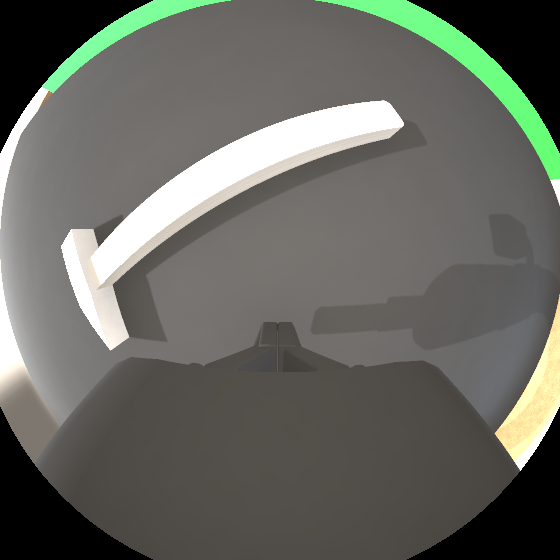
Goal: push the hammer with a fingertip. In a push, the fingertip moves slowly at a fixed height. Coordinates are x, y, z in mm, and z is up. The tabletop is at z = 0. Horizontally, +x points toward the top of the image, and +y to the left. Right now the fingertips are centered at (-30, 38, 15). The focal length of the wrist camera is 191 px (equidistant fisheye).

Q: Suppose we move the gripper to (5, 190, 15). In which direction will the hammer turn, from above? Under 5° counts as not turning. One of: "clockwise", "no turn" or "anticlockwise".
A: clockwise

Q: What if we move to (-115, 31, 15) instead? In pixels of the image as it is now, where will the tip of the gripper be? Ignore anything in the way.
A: (288, 434)

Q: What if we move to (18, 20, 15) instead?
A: (316, 236)

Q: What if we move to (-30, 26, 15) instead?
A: (302, 335)

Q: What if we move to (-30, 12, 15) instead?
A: (329, 334)

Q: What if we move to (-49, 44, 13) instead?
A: (265, 366)

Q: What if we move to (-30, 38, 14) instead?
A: (277, 335)
